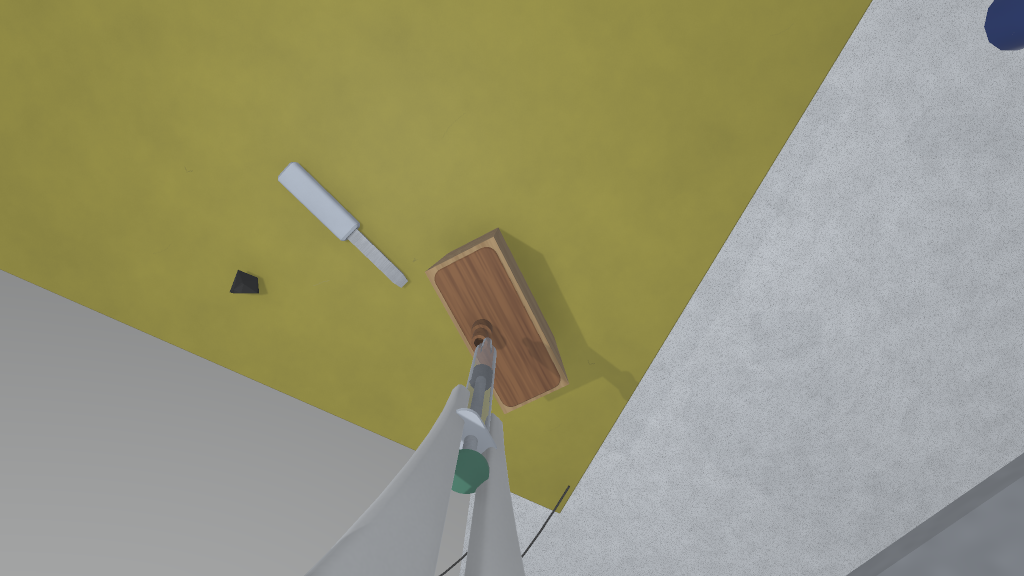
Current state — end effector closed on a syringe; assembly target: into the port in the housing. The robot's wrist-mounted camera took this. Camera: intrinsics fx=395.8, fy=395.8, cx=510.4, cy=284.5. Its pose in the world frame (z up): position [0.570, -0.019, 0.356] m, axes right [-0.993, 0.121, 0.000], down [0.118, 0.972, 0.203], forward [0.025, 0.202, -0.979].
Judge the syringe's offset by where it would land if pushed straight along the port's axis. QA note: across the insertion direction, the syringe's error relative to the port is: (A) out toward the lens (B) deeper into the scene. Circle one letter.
A
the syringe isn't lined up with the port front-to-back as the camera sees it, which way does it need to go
back, away from the camera
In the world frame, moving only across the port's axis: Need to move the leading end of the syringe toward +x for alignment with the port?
yes
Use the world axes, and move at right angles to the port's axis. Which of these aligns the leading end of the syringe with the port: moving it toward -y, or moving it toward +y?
+y
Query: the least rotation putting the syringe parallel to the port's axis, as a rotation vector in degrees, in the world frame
[0, 0, 0]
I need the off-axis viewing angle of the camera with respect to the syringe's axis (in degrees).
20.1 degrees
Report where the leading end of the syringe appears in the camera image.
[487, 341]
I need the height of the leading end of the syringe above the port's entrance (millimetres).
24.6 mm
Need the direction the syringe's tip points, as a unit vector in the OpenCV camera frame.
[0.00, -0.20, 0.98]
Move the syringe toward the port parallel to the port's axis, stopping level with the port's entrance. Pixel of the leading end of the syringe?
[489, 327]
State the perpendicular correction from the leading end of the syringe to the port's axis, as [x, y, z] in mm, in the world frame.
[7.7, 8.9, 0.0]
